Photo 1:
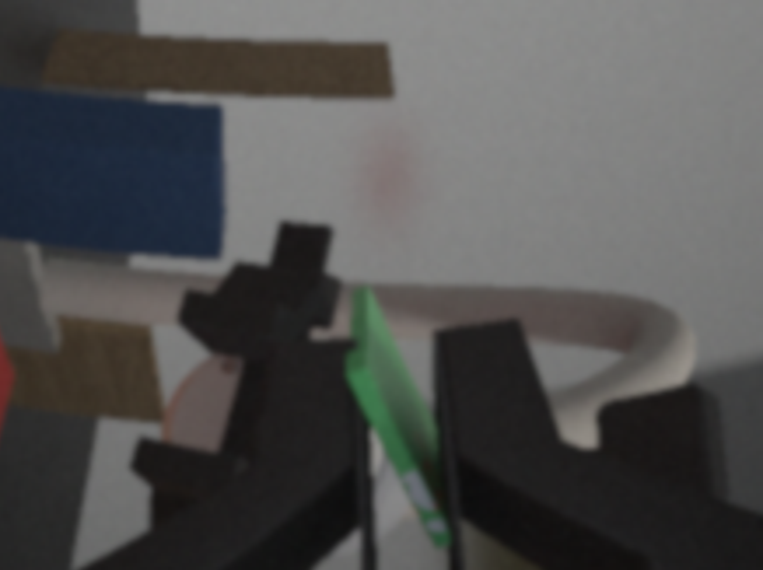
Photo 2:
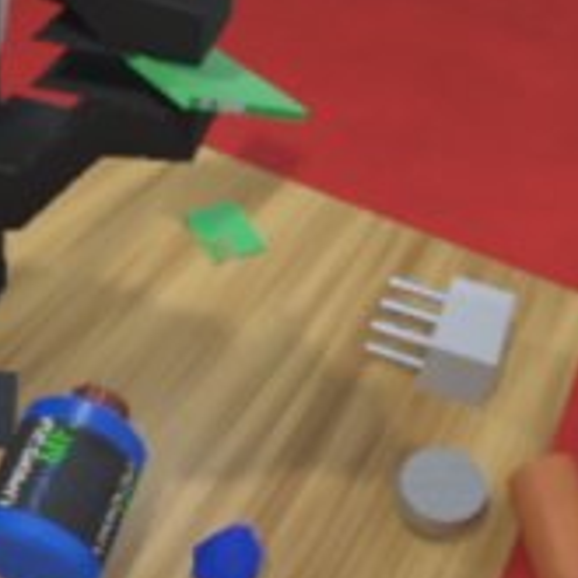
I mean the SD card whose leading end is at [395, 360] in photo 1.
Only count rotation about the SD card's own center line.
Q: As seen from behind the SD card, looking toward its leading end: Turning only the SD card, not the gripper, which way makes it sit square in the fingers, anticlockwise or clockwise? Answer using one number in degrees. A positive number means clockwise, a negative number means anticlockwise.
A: 18

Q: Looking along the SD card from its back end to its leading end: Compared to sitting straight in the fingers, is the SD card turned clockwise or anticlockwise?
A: anticlockwise
